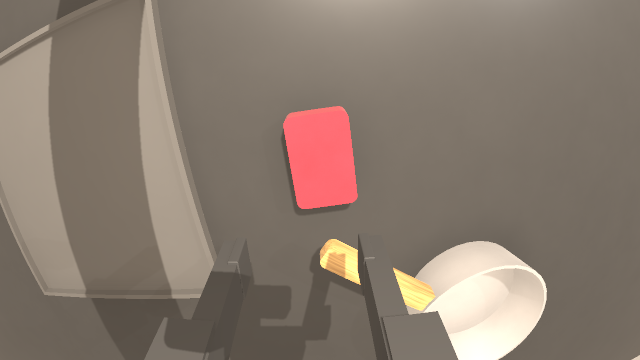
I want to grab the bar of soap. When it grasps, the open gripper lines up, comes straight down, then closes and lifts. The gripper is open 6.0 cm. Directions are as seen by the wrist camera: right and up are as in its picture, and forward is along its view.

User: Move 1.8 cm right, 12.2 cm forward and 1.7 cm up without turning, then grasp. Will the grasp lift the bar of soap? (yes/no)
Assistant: no

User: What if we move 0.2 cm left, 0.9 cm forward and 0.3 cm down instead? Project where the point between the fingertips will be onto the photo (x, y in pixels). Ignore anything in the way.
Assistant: (299, 256)

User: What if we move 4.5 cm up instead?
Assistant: (302, 172)

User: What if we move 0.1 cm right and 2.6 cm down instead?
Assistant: (305, 298)

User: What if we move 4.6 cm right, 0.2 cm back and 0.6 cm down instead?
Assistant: (387, 263)

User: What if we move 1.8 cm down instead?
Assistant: (303, 285)

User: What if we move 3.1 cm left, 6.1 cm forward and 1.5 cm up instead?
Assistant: (264, 215)

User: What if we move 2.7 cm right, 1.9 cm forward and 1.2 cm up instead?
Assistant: (349, 228)
